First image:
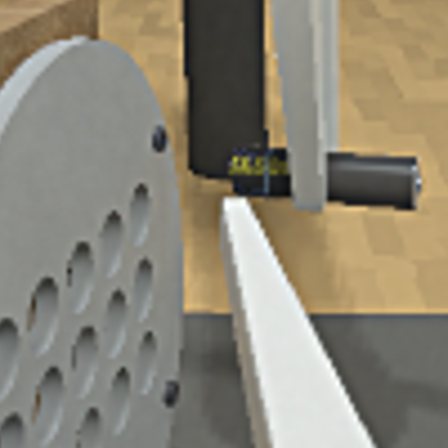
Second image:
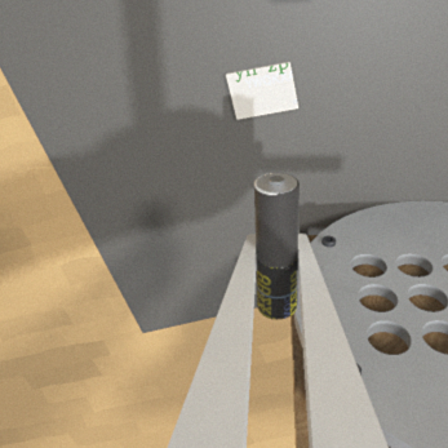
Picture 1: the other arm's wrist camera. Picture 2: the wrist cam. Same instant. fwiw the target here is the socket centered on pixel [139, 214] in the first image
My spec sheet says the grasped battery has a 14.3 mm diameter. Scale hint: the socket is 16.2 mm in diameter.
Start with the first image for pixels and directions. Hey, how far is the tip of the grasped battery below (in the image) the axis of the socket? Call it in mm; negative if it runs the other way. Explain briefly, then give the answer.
Tip at (237, 170), socket at (139, 214)
Gap along the axis ≈ 15.1 mm
Pushed straight in, it lands at (186, 166)
Its miss has a component of 52.2 px up in the image
Scale that way ≈ 3.69 px/mm
Offset = 52.2 / 3.69 = 14.1 mm
Answer: -14.1

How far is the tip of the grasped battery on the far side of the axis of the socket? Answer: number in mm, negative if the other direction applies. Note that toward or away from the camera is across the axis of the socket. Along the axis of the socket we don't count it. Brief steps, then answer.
The first image: tip at (237, 170), socket at (139, 214)
The second image: tip at (277, 305), socket at (388, 337)
Let g be the gap along the axis, d the offset away from the first image's camera, and s the offset downward in the first image
s ≈ -14.1 mm
In the first image it looks 26.7 mm out along the axis: 0.95 g + 0.32 d + 0.01 s = 26.7
In the second image it looks -39.3 mm across the axis (right is positive): -1.0 d + 0.05 s = -39.3
Solving: g = 15.3 mm, d = 38.6 mm
Answer: +38.6

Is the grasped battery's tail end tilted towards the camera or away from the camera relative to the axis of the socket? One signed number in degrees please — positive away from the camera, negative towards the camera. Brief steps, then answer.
If it were straight, the grasped battery would be seen about 75° from end-on
It's seen about 75° from end-on
Its tail end leans 75 - 75 = 0°
Answer: 0
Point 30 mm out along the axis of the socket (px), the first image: (252, 225)
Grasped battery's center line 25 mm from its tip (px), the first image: (324, 177)
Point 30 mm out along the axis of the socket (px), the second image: (396, 272)
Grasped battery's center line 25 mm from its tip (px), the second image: (277, 247)
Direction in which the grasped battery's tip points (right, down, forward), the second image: [0.00, 0.92, 0.40]
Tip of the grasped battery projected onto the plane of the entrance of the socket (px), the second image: (277, 337)
